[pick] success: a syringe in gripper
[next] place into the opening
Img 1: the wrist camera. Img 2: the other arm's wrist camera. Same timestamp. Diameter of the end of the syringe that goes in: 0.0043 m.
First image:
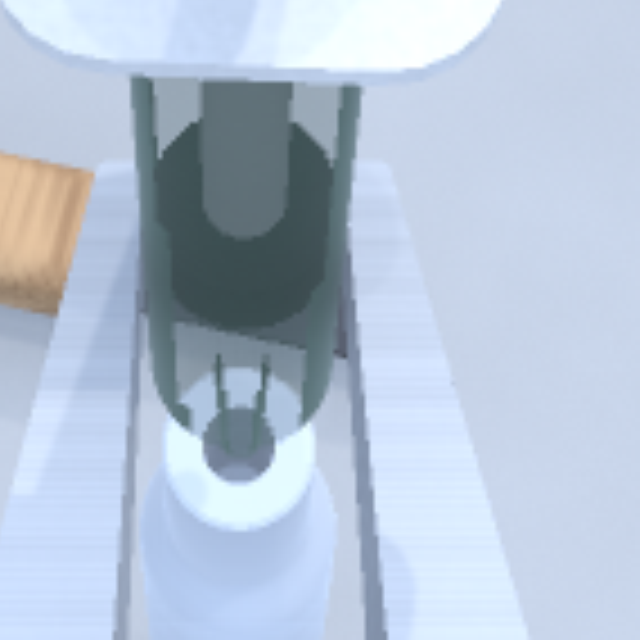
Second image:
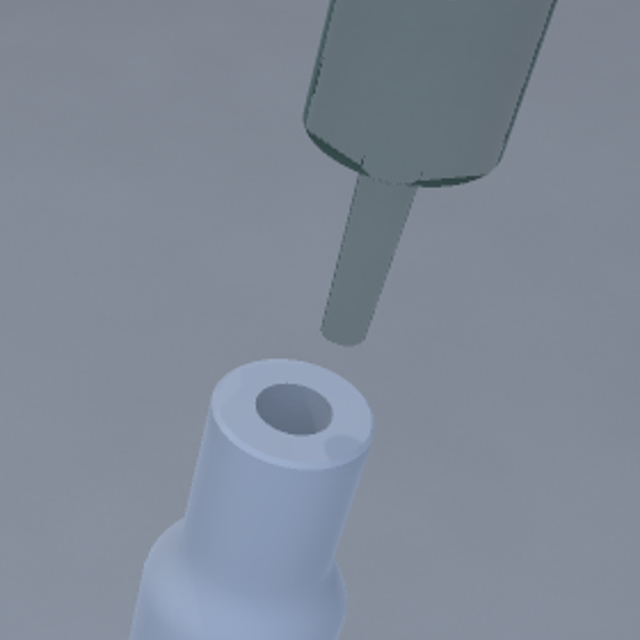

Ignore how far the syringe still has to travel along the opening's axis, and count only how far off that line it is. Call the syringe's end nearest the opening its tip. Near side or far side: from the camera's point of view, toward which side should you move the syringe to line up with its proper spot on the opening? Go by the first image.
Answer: Far side

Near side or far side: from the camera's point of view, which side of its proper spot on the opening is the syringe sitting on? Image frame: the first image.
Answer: Near side

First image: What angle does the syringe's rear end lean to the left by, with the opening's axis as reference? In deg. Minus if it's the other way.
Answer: 0
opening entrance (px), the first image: (238, 444)
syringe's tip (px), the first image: (240, 437)
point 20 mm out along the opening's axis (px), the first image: (240, 354)
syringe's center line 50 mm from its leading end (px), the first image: (245, 155)
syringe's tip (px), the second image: (343, 331)
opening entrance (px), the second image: (294, 408)
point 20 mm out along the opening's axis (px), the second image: (352, 199)
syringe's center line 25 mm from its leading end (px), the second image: (431, 32)
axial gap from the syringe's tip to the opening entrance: 8.1 mm
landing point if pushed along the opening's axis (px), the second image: (320, 410)
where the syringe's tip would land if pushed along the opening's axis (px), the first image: (240, 470)
